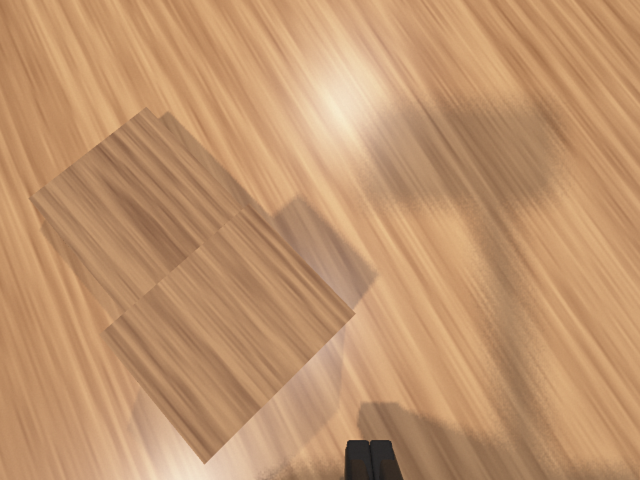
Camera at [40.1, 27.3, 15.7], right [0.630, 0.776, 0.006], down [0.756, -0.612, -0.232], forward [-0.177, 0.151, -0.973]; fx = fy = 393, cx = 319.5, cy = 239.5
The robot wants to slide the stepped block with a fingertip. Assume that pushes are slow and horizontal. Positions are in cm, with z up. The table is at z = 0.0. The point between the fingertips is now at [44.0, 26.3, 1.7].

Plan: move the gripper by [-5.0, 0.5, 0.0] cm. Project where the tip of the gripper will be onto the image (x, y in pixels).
[285, 317]

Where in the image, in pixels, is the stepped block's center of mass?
[209, 286]

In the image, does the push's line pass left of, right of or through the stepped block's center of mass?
Right of it

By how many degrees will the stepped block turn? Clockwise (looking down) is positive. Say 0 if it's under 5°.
-7

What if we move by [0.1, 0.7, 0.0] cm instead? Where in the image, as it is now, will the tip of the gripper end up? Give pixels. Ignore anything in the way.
[385, 435]
